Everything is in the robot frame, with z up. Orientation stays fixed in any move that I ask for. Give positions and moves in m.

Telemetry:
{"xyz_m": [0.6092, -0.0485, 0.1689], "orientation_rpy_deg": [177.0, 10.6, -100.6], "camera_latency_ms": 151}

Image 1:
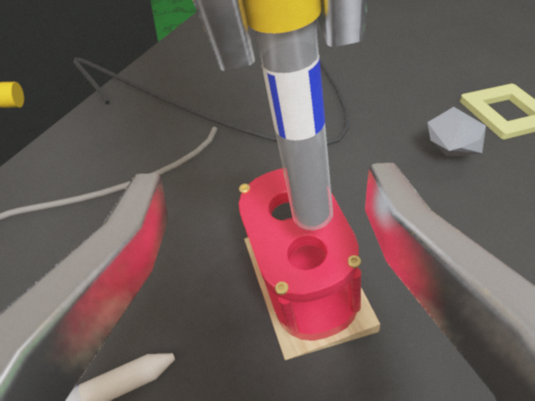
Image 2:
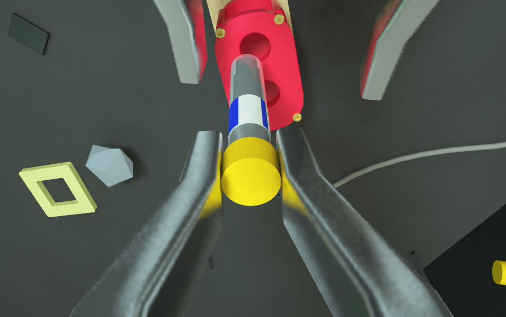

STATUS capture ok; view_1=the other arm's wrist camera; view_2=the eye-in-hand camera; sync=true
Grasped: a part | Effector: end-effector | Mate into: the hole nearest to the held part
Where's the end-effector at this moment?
[0.6092, -0.0485, 0.1689]

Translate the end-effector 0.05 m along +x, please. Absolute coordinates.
[0.6592, -0.0485, 0.1689]
